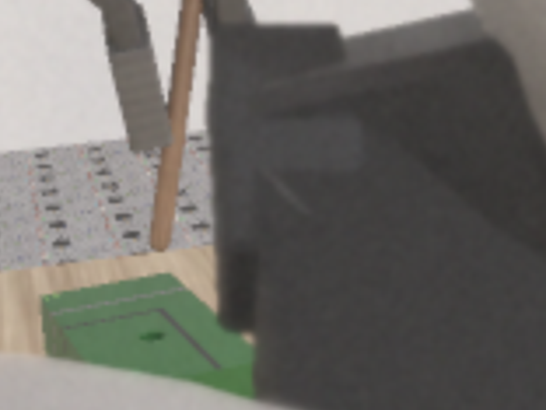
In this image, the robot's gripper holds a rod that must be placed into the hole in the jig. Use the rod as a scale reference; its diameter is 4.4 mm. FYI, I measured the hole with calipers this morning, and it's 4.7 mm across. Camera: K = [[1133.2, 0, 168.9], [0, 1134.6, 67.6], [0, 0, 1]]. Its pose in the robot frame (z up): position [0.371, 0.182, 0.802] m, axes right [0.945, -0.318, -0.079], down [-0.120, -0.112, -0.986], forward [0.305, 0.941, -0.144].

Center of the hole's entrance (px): (151, 335)
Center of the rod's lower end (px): (158, 251)
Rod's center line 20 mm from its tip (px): (171, 151)
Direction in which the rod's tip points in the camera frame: [-0.13, 0.98, 0.13]
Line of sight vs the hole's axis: 68.6°
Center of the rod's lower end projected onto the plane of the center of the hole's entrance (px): (165, 331)
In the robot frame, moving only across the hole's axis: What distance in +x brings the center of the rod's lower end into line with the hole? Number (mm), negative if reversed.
-2.9
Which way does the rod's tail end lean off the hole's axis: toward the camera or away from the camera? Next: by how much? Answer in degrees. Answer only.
0.2° away
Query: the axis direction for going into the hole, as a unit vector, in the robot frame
[0.00, 0.00, -1.00]
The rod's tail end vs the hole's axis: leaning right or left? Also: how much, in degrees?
12.1° right
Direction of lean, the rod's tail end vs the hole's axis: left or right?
Right
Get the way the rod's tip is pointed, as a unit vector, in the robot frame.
[-0.20, 0.06, -0.98]
